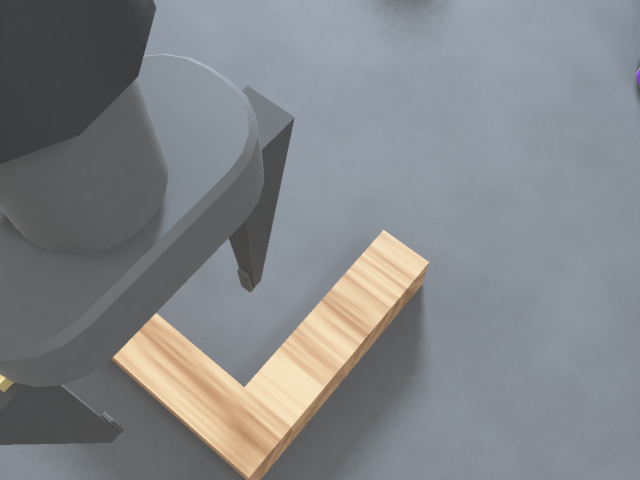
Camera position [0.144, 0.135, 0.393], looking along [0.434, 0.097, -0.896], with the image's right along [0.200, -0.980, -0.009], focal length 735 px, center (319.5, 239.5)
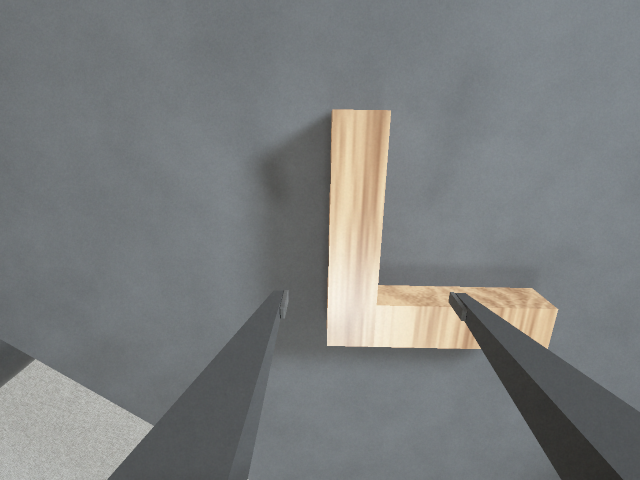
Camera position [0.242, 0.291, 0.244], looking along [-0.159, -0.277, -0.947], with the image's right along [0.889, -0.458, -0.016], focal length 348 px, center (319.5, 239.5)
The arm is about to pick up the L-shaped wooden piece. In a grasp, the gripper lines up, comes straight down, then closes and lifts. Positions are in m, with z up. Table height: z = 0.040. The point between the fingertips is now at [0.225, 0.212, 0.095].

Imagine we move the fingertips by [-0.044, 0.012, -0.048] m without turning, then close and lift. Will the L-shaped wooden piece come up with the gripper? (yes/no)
no

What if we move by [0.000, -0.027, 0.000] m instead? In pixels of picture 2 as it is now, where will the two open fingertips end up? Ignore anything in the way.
[315, 338] and [468, 340]

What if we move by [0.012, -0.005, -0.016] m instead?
[316, 278] and [464, 280]

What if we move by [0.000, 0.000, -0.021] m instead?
[292, 276] and [435, 278]

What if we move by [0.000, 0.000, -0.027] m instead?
[293, 272] and [432, 273]

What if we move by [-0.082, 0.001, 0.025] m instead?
[120, 393] and [291, 396]

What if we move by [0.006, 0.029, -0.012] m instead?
[273, 229] and [431, 230]

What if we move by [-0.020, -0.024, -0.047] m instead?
[287, 303] and [407, 305]
